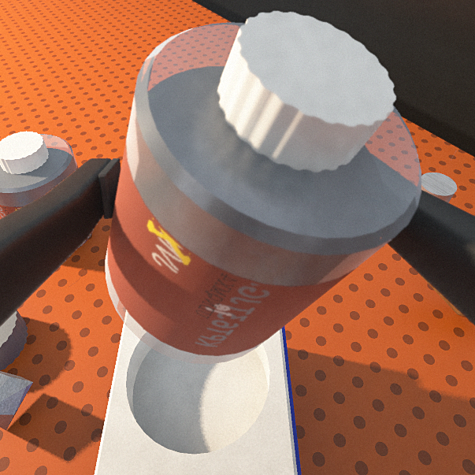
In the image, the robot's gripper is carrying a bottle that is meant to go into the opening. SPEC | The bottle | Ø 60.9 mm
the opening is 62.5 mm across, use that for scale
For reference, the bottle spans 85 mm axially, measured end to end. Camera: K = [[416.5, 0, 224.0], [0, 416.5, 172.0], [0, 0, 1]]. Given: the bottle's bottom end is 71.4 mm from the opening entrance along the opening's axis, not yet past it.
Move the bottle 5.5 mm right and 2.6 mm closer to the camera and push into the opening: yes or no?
No. That move goes the wrong way. Tilt the bottle's back end 16° left and 13° farther from the camera, pivoting on its leading end. Shift the bottle 5.5 mm left and 2.6 mm closer to the camera. Then push it straight in.
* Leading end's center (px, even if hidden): (200, 266)
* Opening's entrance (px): (198, 370)
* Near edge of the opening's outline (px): (207, 452)
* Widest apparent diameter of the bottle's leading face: 174 px
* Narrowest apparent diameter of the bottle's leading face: 157 px
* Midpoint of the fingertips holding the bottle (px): (230, 176)
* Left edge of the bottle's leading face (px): (111, 269)
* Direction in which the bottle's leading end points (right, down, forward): [-0.29, 0.60, 0.75]
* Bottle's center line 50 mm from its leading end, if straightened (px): (188, 148)
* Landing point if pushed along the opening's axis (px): (209, 362)
